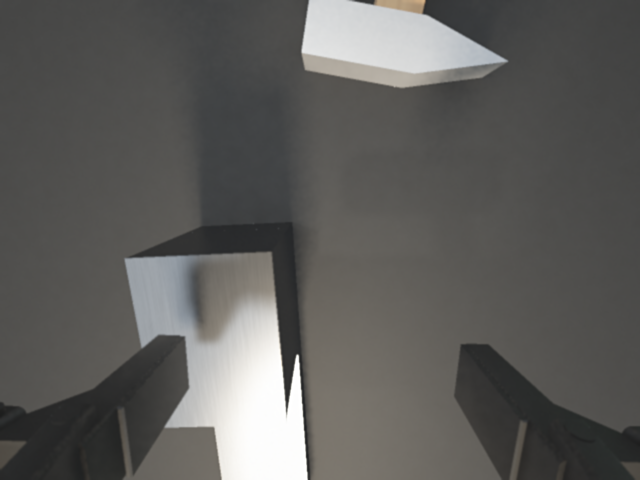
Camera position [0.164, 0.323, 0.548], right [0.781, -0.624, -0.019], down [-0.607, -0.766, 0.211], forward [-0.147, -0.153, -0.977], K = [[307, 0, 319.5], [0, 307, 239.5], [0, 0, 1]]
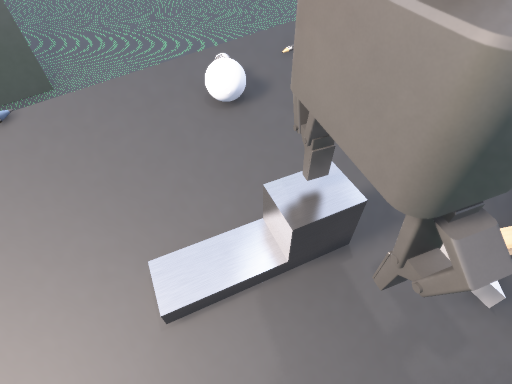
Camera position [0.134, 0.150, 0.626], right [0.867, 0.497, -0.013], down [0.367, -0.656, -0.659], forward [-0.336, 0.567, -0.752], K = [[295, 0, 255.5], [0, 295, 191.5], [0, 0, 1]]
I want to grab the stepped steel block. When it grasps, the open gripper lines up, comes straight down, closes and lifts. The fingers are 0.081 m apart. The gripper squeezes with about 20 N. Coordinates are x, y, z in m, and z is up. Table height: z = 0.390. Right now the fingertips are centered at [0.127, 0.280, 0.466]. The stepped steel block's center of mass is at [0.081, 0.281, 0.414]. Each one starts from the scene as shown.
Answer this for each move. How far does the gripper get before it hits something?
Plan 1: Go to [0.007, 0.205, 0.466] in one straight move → All the way
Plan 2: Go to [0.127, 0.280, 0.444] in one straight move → About 0.013 m
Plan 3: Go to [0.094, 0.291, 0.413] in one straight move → About 0.016 m
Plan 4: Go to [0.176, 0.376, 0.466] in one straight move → All the way
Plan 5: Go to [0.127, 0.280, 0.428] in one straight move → About 0.013 m
